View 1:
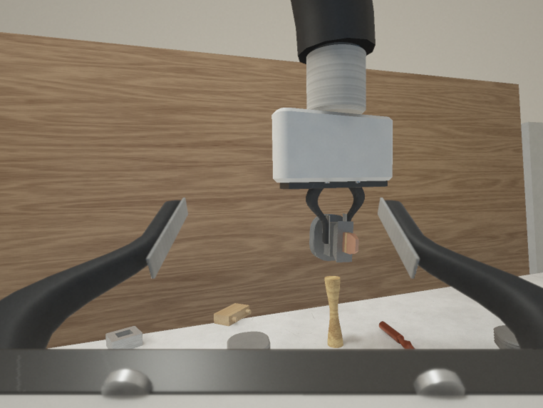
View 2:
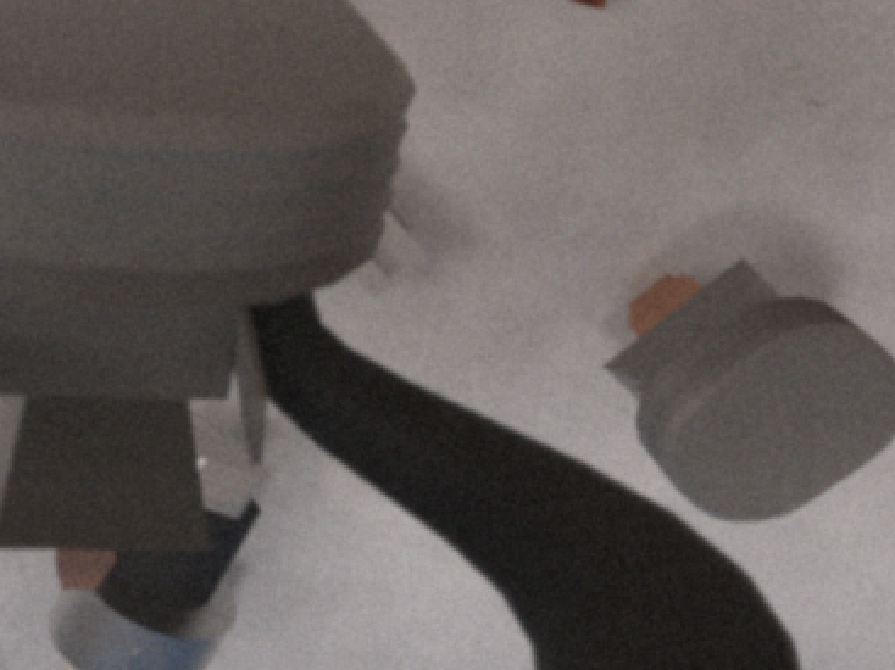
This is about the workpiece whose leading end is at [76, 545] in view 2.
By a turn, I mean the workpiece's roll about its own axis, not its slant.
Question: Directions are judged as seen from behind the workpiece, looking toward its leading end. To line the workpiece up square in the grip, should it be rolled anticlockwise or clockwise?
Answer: clockwise
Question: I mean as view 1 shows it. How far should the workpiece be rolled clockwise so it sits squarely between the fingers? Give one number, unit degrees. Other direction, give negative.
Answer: -4
